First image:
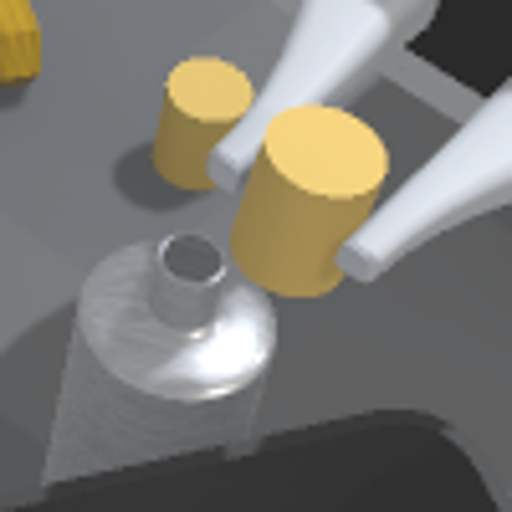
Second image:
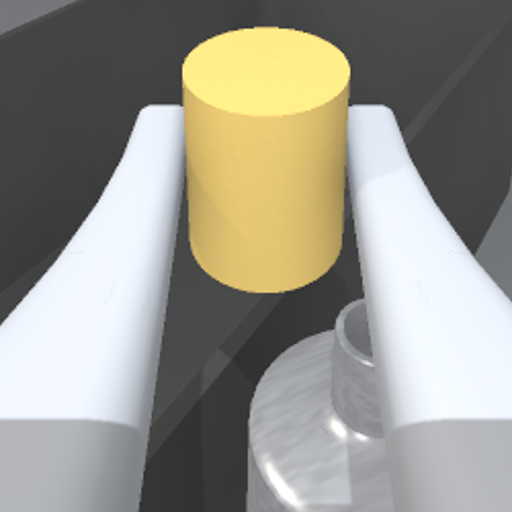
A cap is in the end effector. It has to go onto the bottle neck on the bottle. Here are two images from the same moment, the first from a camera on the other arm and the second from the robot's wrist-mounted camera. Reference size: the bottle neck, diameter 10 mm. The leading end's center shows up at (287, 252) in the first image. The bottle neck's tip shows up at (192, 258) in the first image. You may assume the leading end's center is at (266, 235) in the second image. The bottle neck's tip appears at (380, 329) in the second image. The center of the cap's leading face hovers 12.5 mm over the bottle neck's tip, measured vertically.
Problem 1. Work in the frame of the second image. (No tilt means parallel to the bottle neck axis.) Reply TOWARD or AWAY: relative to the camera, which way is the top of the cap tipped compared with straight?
TOWARD

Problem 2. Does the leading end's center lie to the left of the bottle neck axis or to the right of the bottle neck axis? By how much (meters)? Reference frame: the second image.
0.0128 m left

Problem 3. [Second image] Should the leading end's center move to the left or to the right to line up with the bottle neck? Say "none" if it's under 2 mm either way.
right

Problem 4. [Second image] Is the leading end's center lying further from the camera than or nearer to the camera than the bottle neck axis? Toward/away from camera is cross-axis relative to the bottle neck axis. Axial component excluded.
nearer

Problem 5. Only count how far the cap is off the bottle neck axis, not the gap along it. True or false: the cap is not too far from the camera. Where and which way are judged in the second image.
True

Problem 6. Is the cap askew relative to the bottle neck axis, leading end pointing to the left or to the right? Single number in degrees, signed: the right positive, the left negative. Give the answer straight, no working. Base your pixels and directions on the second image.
+1
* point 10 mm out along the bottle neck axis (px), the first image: (204, 213)
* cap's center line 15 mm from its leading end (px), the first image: (315, 177)
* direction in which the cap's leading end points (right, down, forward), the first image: [-0.10, 0.72, 0.69]
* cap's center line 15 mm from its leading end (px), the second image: (266, 114)
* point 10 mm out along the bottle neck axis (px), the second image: (387, 254)
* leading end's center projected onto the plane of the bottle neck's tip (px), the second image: (263, 330)
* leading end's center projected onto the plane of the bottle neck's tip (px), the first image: (270, 309)
